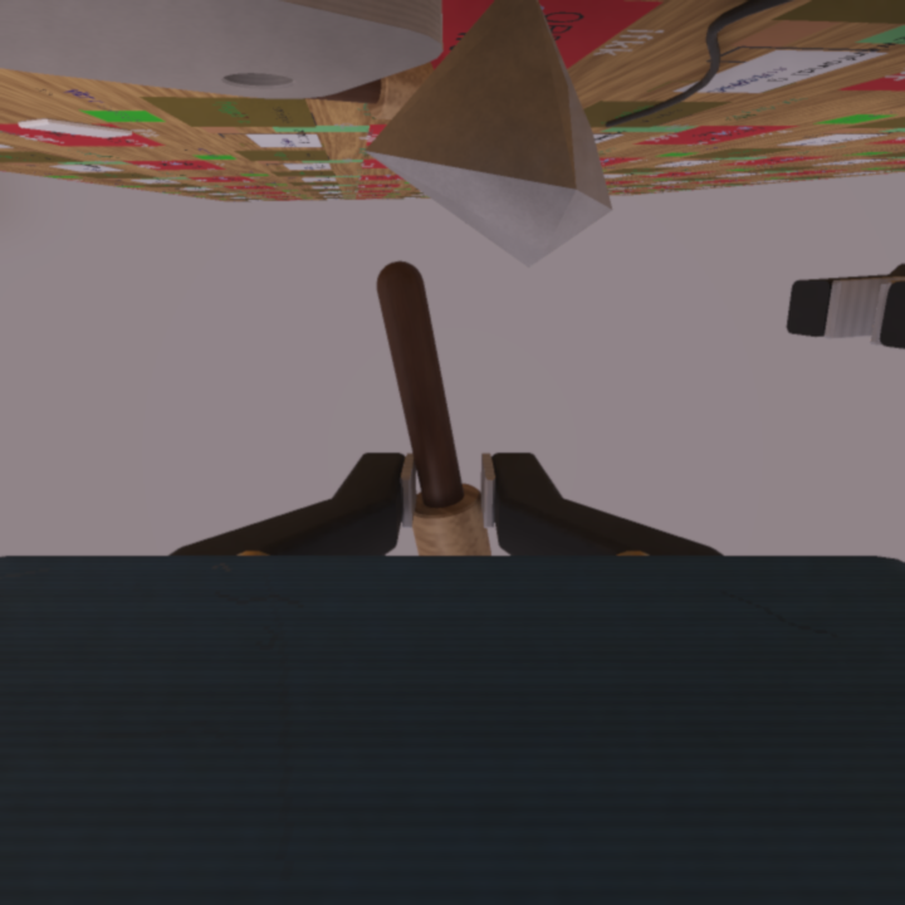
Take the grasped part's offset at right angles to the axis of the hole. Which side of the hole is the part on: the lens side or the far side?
the far side
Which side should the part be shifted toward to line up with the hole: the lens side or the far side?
the lens side
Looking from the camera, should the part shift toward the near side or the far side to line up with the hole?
Near side
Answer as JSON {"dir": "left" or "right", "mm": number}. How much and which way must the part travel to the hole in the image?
{"dir": "left", "mm": 18}
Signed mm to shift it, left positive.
18 mm
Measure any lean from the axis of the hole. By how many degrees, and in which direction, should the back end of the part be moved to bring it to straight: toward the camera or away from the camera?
3.1°, away from the camera
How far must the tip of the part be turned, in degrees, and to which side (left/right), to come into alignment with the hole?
8.6 degrees, right
